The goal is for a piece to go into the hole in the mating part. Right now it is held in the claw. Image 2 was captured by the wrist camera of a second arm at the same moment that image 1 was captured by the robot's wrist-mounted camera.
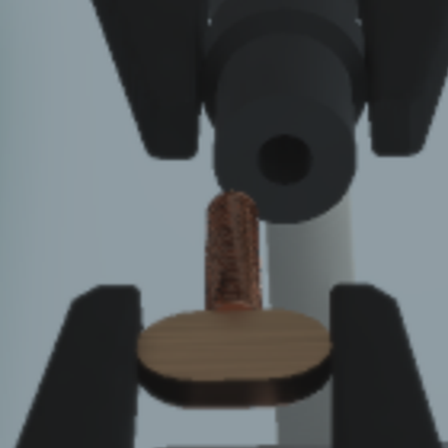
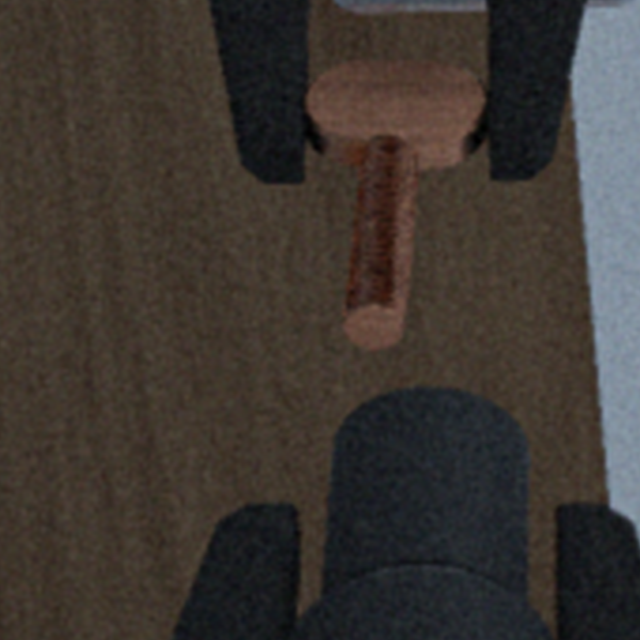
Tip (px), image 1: [232, 213]
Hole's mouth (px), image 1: [284, 159]
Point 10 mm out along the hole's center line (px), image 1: [285, 217]
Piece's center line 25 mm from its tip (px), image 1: [235, 390]
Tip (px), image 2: [373, 329]
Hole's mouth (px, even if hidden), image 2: [431, 454]
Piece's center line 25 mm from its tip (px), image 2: [400, 76]
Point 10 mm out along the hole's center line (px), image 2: [436, 333]
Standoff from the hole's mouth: 11.4 mm
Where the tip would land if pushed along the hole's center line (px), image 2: [363, 467]
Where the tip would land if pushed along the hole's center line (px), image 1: [234, 147]
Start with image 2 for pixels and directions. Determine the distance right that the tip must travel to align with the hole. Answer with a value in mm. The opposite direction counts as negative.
3.9
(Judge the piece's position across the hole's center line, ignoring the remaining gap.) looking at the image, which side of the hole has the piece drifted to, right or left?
left
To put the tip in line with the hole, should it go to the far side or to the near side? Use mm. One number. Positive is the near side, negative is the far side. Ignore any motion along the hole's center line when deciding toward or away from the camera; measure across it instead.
1.4
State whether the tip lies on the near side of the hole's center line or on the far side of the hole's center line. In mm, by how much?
Far side, 1.4 mm
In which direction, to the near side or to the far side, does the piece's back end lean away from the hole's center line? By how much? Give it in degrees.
0°
